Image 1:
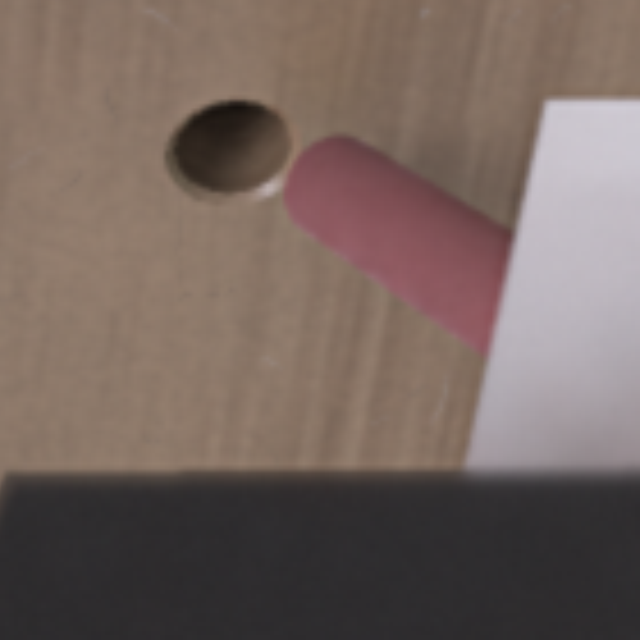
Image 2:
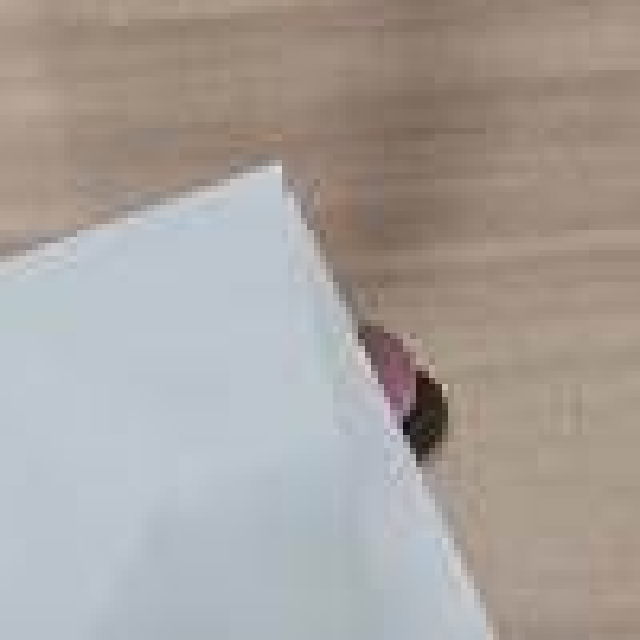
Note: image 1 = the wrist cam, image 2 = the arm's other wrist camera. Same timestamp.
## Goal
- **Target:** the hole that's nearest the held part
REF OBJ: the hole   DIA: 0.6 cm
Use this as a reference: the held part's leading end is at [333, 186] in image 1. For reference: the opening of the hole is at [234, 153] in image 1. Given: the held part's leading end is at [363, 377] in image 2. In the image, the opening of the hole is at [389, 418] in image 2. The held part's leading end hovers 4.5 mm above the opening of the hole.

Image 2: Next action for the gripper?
Swing the held part's back end 18° right and 19° away from the camera, pivoting on its tip. Move the held part 1.0 mm right and 4.5 mm away from the camera. Then guide it straight in.
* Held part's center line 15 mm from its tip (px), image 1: [474, 277]
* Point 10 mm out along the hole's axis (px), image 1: [250, 272]
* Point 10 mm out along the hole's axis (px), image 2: [404, 510]
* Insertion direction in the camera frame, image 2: [0.13, -0.28, 0.95]
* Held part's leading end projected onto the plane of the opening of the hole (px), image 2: [358, 340]
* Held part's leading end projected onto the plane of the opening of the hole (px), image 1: [324, 135]
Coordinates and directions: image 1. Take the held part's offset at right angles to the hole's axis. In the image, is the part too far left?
No
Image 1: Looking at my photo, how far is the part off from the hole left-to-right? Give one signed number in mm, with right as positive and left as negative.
+4.6 mm
